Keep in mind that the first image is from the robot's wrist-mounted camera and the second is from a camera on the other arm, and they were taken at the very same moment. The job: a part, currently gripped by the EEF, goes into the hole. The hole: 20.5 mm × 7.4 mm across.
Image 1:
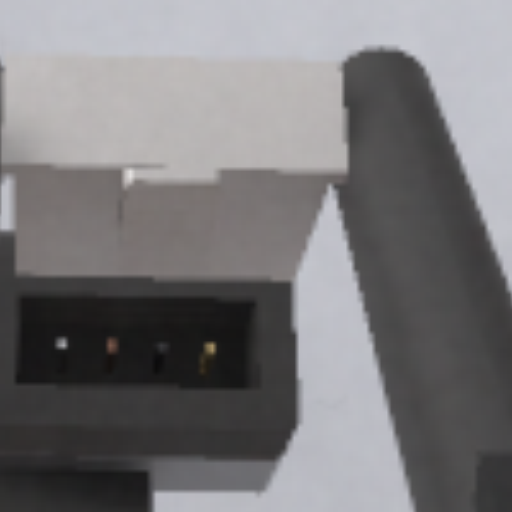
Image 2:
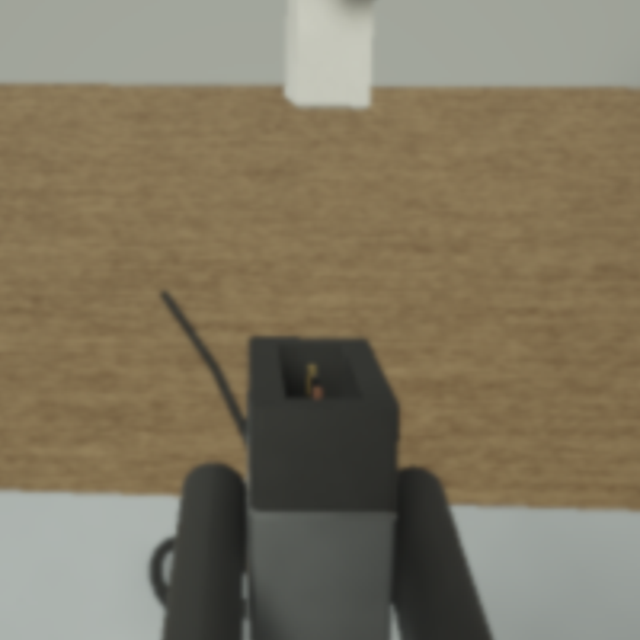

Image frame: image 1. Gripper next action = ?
It's lined up and straight, so push it straight in.
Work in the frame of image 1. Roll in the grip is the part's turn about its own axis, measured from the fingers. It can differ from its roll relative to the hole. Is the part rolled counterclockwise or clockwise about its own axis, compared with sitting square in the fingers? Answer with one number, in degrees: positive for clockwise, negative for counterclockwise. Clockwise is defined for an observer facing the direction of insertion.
0.0
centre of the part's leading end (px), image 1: [154, 232]
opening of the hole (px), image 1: [137, 341]
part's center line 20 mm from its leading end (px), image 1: [171, 125]
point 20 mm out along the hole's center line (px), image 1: [149, 264]
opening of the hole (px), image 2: [316, 368]
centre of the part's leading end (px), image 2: [323, 103]
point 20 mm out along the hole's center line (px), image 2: [321, 175]
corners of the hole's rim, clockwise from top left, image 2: [276, 343], [342, 344], [363, 399], [285, 398]
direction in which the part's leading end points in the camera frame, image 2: [-0.02, 0.99, 0.15]
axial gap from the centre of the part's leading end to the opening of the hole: 2.72 cm
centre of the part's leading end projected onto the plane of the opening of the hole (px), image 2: [316, 368]
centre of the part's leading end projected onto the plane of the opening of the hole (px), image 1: [137, 341]
